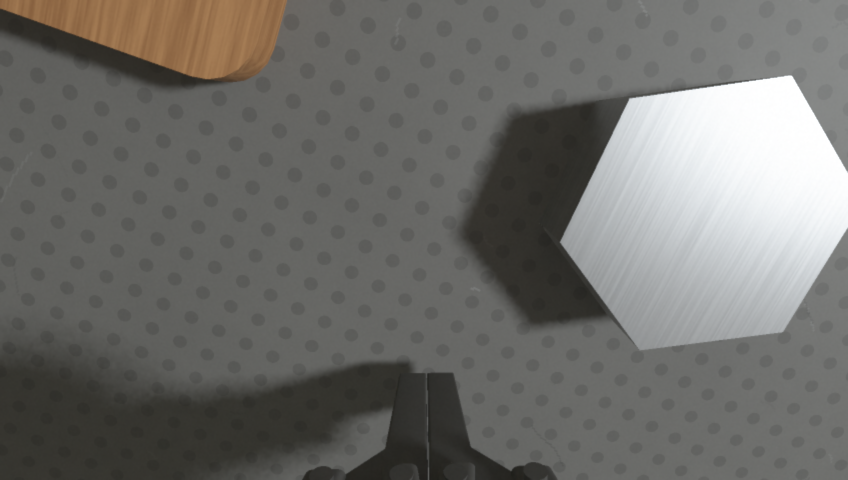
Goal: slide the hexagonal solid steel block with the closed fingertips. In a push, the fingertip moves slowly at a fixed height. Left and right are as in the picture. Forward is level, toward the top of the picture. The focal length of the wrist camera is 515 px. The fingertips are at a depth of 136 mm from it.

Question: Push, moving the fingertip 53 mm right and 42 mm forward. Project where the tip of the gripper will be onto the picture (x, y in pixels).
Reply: (643, 238)

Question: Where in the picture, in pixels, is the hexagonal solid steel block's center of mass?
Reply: (686, 212)

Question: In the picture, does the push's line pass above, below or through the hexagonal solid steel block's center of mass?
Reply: Through it

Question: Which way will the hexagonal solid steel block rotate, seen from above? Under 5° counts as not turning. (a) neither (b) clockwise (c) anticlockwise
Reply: a

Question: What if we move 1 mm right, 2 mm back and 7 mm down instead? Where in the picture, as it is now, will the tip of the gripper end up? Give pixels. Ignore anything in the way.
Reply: (430, 388)

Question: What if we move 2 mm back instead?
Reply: (426, 399)

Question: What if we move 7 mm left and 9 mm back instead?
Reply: (399, 423)
